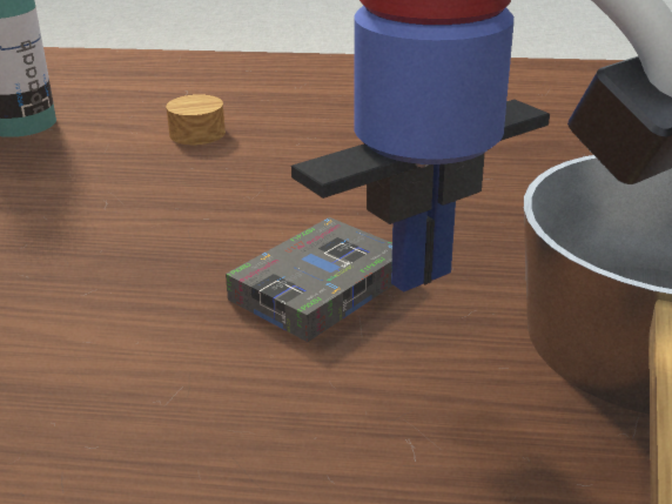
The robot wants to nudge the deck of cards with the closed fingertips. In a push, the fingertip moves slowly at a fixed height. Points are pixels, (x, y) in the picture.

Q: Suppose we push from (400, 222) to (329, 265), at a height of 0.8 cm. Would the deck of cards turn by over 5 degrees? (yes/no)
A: no
